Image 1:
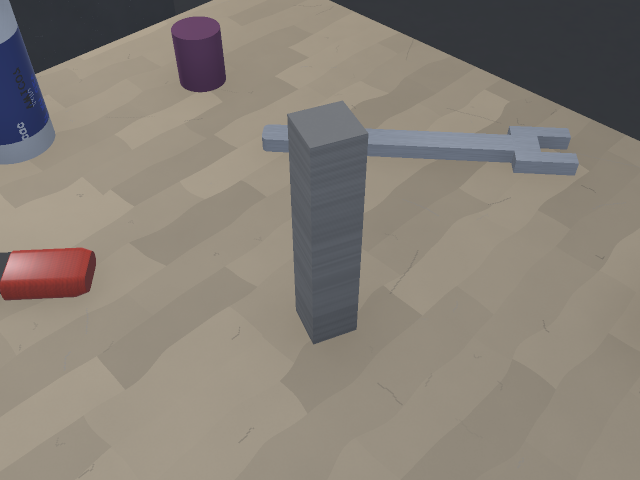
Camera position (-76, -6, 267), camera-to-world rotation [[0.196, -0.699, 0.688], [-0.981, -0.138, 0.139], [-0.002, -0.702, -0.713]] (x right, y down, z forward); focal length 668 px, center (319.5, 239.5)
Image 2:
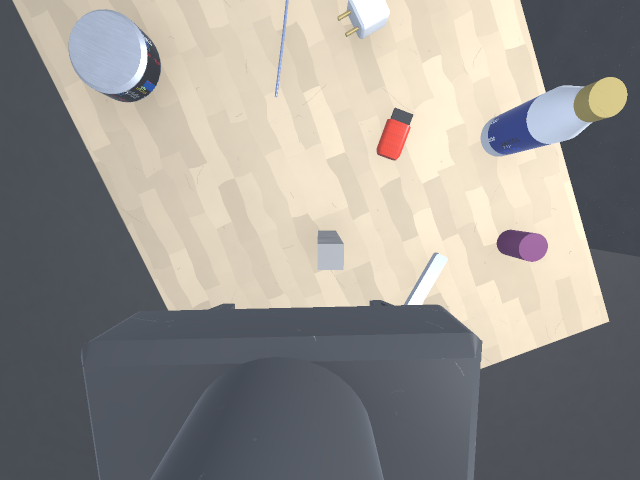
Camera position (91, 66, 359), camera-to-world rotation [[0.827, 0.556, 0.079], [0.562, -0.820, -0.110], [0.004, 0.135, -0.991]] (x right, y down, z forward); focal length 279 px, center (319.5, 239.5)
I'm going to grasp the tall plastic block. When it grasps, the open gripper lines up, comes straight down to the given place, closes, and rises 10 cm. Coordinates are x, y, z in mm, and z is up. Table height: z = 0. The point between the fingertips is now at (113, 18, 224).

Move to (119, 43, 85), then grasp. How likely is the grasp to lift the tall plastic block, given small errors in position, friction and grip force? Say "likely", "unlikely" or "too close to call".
too close to call

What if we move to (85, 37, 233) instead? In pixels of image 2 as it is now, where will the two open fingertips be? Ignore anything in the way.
(199, 248) and (347, 245)

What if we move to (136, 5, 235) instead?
(255, 362) and (396, 358)

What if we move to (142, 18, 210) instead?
(285, 325) and (406, 322)

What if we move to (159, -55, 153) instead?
(261, 377) and (346, 375)

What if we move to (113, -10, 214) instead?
(213, 340) and (336, 337)

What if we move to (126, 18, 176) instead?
(271, 291) and (371, 288)

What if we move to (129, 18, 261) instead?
(241, 365) and (420, 361)

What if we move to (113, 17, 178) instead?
(254, 282) and (356, 280)
